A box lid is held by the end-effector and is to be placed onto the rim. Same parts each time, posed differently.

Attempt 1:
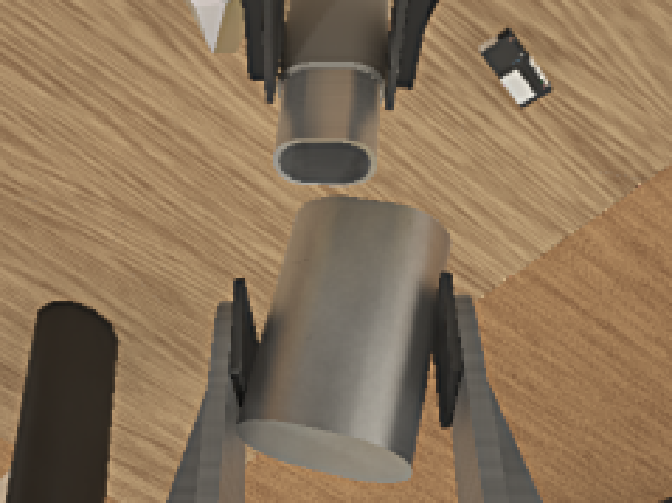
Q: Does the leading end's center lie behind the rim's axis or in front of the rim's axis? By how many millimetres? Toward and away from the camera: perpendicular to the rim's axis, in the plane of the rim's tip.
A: 0.7 mm in front
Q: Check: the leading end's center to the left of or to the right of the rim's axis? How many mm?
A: 7.8 mm right

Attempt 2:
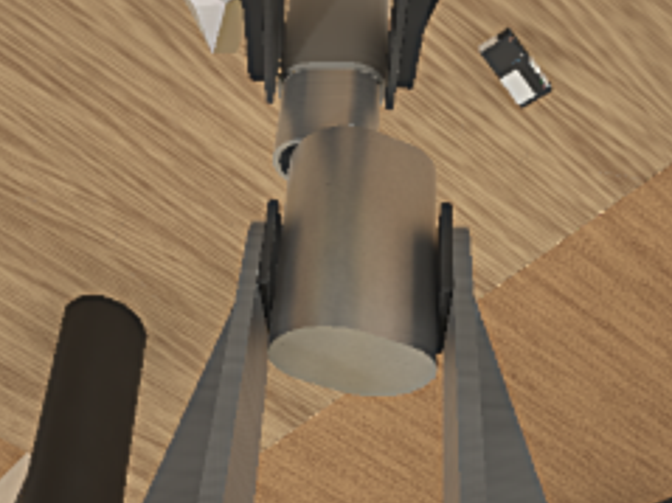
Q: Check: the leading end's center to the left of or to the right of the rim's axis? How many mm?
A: 5.9 mm right

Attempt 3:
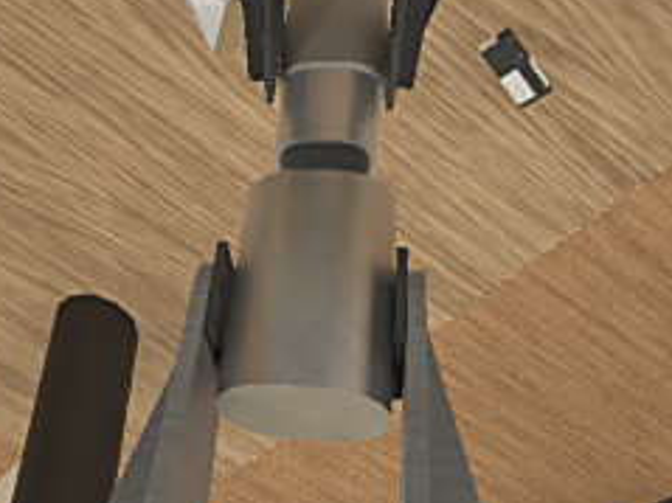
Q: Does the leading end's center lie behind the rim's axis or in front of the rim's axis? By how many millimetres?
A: 0.0 mm
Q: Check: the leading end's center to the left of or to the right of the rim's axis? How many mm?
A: 0.0 mm

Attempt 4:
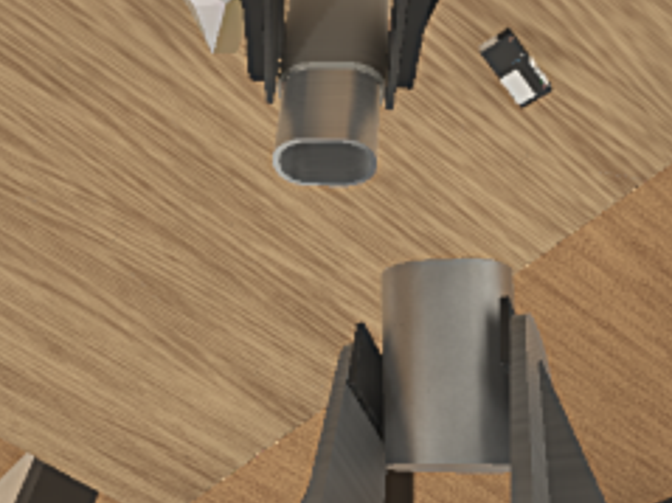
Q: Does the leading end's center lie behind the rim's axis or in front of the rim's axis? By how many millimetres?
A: 27.2 mm behind
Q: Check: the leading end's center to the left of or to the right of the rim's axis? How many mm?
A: 20.3 mm right

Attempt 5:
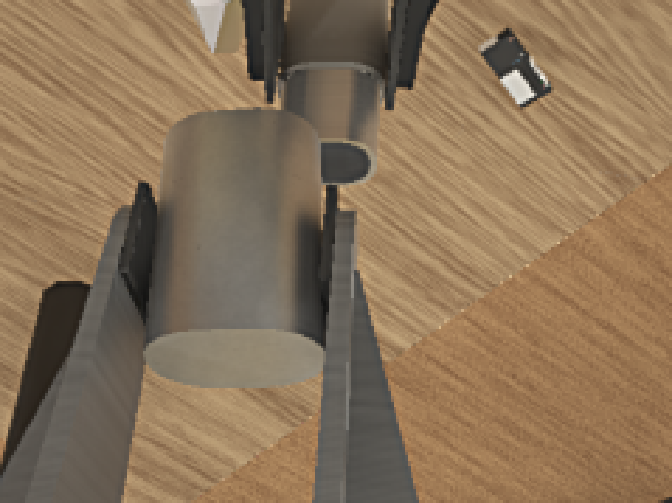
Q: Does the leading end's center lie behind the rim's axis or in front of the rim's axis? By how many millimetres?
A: 7.8 mm in front
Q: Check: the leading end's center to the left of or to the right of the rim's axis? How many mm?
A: 12.6 mm left

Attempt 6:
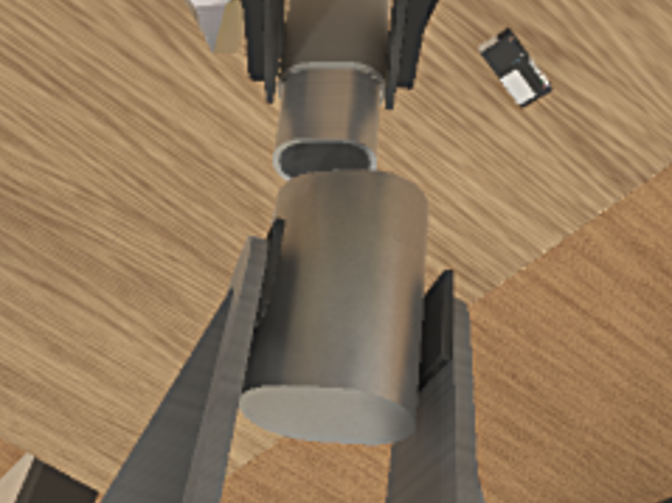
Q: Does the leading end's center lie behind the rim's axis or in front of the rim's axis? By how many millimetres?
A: 0.7 mm in front
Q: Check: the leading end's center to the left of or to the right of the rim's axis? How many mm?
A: 4.6 mm right

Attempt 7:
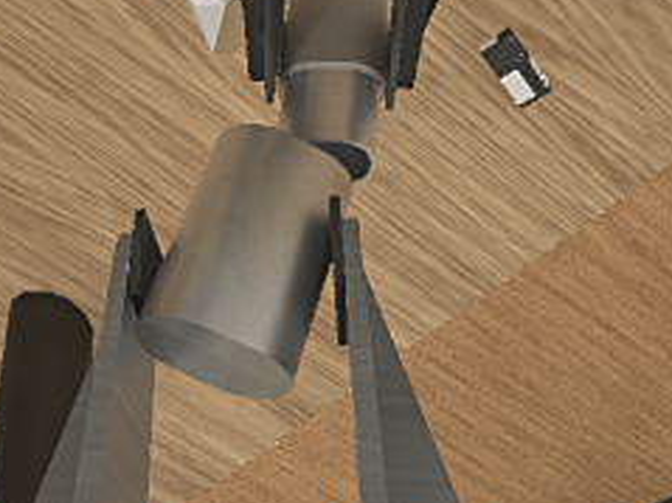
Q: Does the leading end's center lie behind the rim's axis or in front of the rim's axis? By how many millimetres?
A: 0.6 mm in front
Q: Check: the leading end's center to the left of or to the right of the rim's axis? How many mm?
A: 6.3 mm left
